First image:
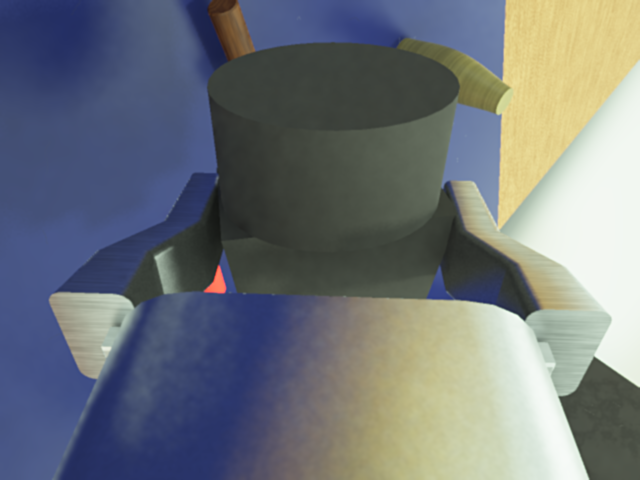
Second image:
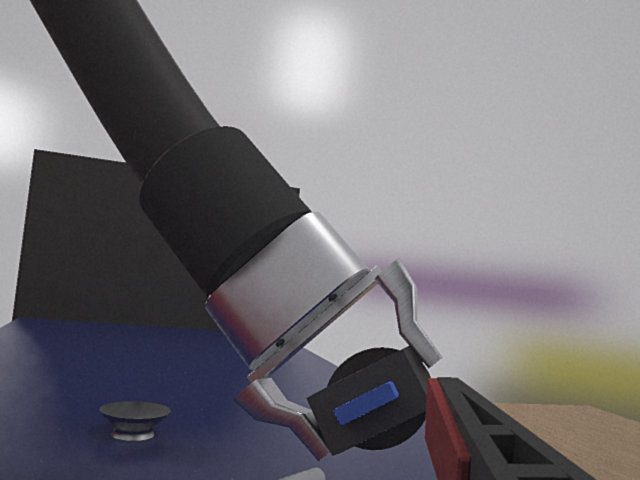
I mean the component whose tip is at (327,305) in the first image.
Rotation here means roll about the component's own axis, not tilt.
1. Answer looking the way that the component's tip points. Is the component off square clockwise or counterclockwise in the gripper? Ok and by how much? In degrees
Counterclockwise, 13°
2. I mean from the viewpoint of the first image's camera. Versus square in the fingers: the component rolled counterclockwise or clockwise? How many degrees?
Counterclockwise, 13°
